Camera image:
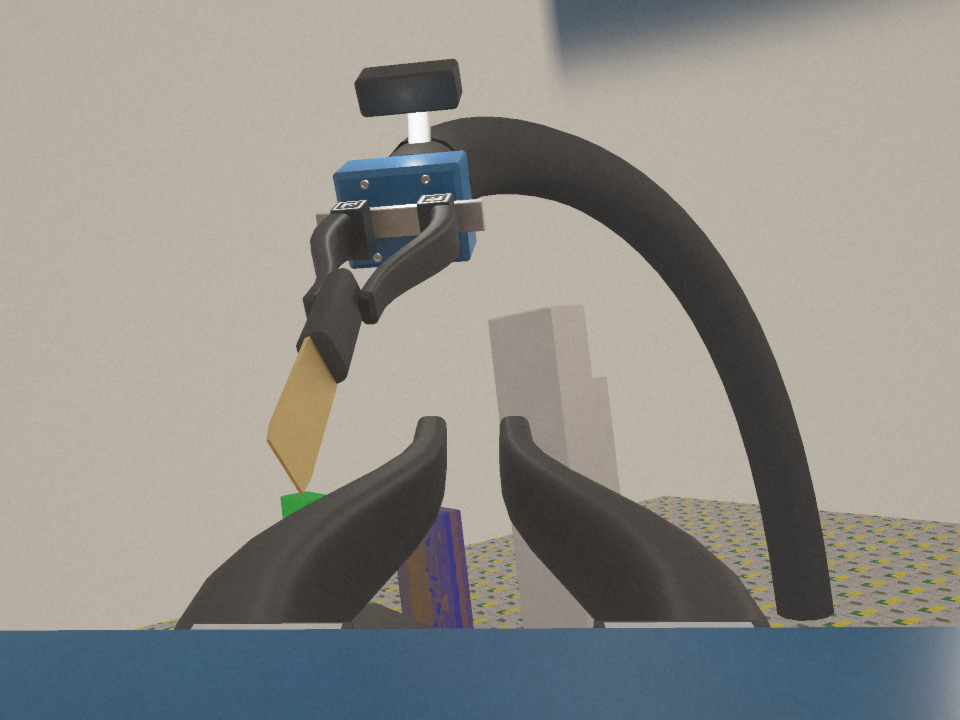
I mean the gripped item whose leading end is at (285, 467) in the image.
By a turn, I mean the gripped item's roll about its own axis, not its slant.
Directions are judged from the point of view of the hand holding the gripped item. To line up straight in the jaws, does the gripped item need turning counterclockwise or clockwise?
Counterclockwise

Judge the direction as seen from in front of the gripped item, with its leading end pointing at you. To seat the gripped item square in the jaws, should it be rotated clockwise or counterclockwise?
Clockwise

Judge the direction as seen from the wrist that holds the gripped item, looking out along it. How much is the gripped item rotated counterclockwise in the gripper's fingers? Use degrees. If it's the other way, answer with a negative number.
-17

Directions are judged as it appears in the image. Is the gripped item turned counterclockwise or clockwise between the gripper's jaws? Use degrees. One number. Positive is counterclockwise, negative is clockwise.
17
